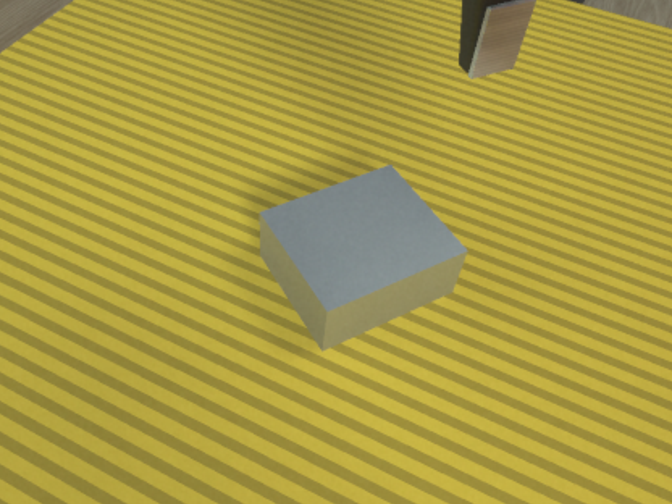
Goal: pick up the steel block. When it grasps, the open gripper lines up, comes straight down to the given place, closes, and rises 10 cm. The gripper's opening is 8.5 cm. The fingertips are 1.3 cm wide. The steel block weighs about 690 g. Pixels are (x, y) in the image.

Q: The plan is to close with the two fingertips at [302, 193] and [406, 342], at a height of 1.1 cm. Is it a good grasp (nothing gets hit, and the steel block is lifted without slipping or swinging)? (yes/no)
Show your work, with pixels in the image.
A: Way in: clear.
The fingers overlap it by 1.6 cm from their tips.
Width at the pads: 5.3 cm
Once gripped, the pads press on it head-on.
Weight: about 690 g
Center of mass: [358, 253], 0.4 cm horizontally from the middle of where it's gripped
The pads can hold that.
Answer: yes
